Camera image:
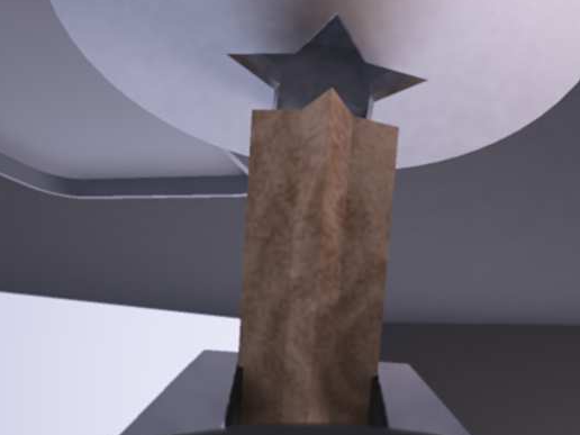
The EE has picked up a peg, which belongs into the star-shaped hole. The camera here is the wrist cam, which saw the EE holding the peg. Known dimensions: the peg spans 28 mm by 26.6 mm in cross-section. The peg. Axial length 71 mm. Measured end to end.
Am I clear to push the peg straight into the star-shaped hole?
Yes. It's lined up and straight, so slide it straight in.
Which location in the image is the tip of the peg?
(324, 130)
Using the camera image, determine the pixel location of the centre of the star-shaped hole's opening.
(326, 86)
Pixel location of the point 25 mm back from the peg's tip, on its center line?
(315, 258)
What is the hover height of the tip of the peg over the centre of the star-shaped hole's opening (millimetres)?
8.0
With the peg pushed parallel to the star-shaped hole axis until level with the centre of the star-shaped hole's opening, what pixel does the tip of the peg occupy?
(327, 87)
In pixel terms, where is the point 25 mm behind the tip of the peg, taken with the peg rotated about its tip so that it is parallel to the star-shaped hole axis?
(315, 258)
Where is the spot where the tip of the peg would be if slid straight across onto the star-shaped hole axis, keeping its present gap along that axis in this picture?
(323, 129)
